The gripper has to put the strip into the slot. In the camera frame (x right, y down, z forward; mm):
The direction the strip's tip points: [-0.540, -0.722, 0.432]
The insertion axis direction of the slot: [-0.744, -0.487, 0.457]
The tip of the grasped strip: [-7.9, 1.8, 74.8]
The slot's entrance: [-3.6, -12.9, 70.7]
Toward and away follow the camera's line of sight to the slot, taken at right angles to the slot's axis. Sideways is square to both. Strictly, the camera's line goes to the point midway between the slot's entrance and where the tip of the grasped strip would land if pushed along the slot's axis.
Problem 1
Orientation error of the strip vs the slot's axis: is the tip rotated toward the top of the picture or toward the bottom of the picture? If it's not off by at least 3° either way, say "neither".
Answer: Up

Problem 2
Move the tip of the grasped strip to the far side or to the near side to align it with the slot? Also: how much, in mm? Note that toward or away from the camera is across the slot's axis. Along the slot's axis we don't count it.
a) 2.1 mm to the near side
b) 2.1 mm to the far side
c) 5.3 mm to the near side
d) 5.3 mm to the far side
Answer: c

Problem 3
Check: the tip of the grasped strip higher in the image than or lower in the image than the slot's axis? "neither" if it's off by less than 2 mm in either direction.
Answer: Lower
